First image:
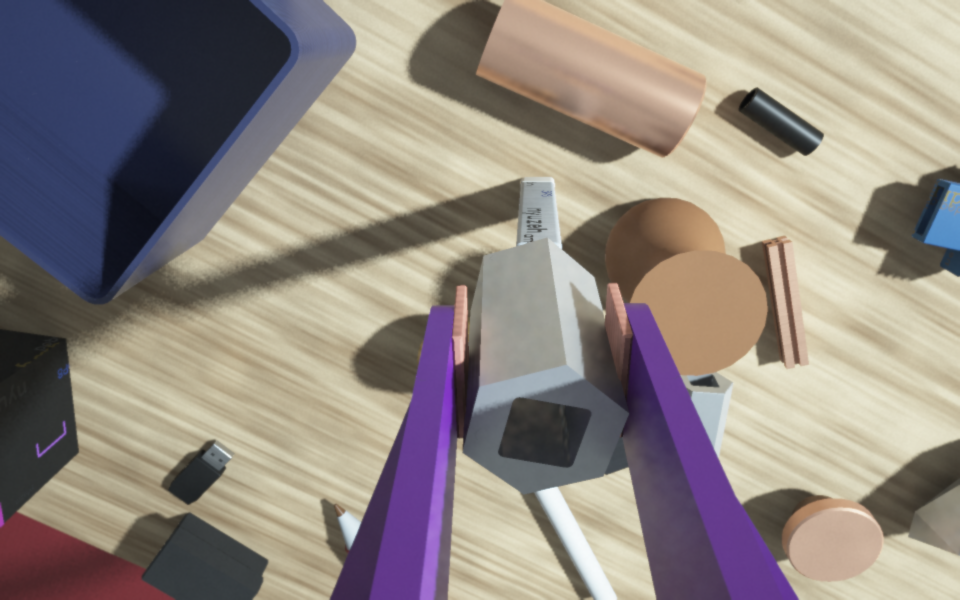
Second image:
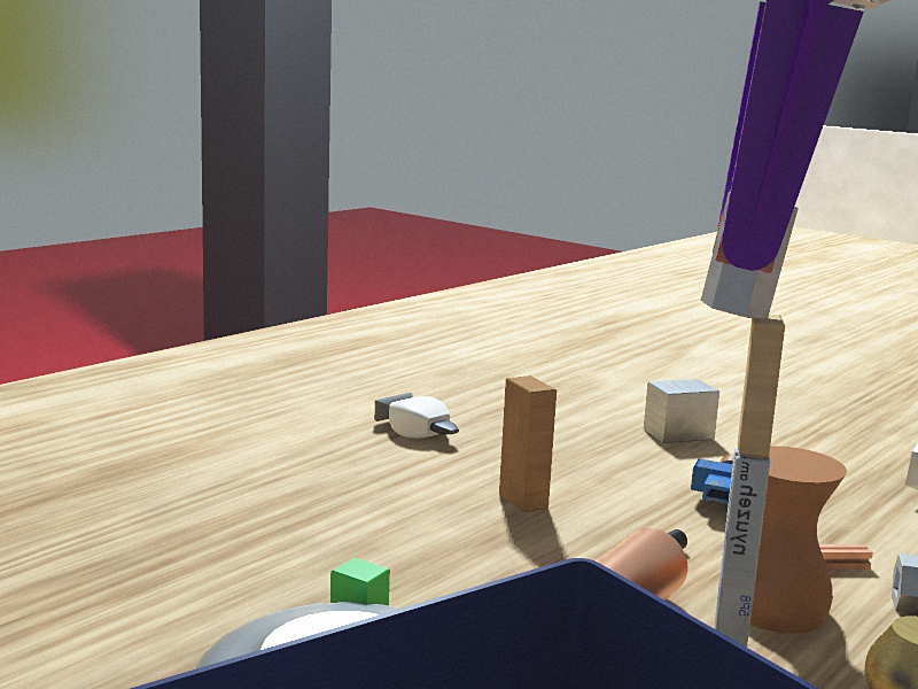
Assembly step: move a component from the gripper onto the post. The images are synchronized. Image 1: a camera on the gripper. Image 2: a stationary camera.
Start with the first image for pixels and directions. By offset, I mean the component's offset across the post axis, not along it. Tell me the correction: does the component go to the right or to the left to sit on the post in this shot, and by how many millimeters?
To the right, 1.9 millimeters

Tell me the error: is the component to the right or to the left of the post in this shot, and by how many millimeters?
To the left, 1.9 millimeters

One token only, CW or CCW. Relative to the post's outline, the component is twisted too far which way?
CW

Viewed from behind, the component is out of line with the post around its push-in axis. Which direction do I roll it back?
Counterclockwise

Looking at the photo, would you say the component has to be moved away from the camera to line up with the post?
Yes

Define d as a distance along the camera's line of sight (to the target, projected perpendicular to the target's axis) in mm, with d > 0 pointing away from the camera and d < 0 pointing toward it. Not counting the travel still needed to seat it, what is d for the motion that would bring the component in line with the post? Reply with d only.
14.7

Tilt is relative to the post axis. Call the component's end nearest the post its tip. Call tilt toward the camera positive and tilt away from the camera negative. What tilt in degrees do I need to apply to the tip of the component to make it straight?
-8.7°

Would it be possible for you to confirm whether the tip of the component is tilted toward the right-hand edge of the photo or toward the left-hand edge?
It is tilted toward the left-hand edge.
